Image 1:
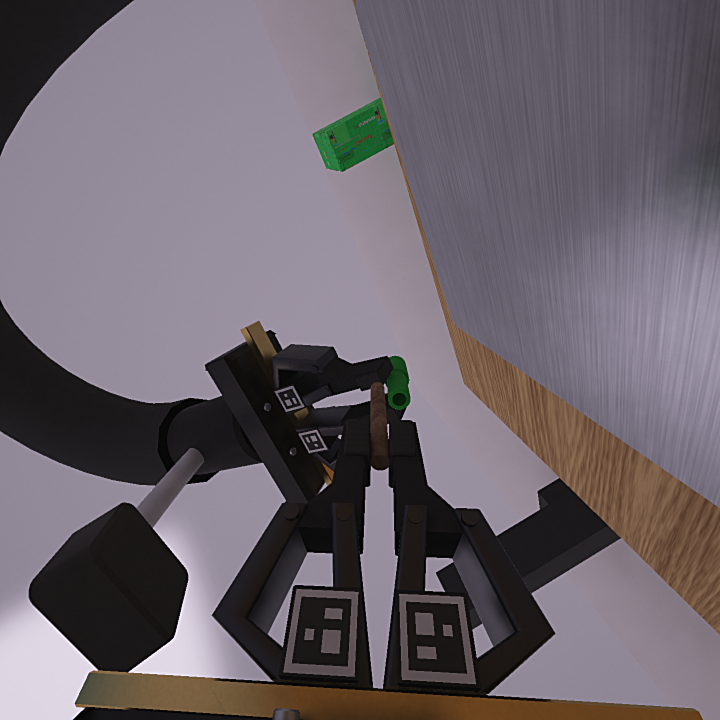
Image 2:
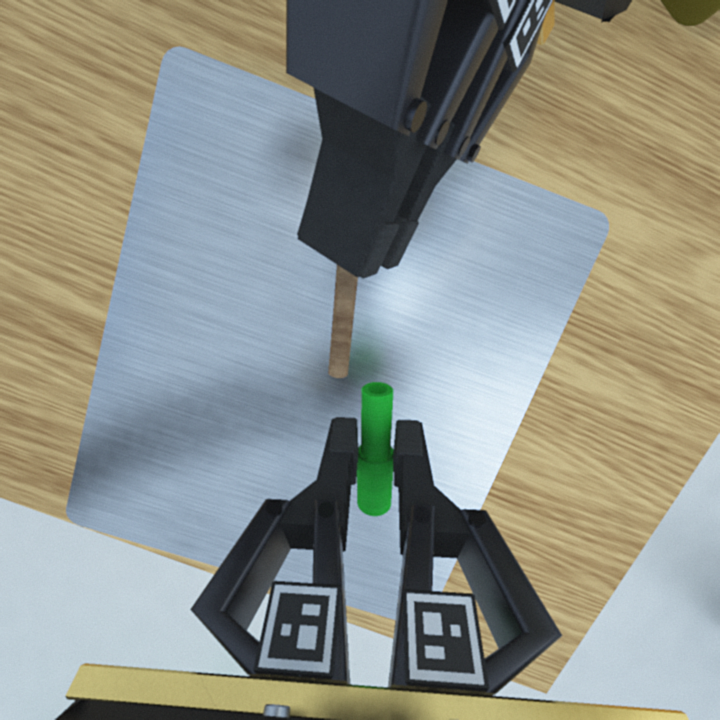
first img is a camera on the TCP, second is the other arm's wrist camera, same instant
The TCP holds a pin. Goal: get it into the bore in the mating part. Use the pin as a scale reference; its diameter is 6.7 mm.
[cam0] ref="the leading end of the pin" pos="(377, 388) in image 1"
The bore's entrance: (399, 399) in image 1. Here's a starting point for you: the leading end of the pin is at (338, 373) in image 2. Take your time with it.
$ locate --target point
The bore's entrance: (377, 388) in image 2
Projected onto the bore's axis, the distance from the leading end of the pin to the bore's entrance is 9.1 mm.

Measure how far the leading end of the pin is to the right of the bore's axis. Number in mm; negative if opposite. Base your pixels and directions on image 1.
-11
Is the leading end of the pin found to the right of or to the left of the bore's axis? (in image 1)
left
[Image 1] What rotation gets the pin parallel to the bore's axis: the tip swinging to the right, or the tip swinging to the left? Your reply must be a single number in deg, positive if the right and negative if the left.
1
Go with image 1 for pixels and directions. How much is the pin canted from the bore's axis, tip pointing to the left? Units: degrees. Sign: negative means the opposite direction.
1
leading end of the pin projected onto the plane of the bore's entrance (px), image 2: (338, 396)
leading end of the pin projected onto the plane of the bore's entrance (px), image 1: (377, 381)
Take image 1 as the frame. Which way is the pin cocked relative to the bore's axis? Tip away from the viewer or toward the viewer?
toward
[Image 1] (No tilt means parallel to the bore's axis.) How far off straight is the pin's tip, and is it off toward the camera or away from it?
6°, toward the camera
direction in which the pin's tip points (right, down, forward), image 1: [0.03, -0.39, 0.92]
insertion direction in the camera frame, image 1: [0.06, -0.29, 0.95]
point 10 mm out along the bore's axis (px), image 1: (400, 407)
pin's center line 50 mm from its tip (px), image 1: (379, 454)
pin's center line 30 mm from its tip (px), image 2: (346, 285)
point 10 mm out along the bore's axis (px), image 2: (378, 364)
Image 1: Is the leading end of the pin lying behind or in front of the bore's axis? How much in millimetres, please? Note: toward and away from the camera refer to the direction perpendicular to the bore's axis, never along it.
in front, 10 mm
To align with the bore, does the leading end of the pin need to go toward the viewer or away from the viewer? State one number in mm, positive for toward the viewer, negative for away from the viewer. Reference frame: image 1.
-10
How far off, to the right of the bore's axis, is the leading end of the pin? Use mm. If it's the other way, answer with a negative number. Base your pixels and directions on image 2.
-14
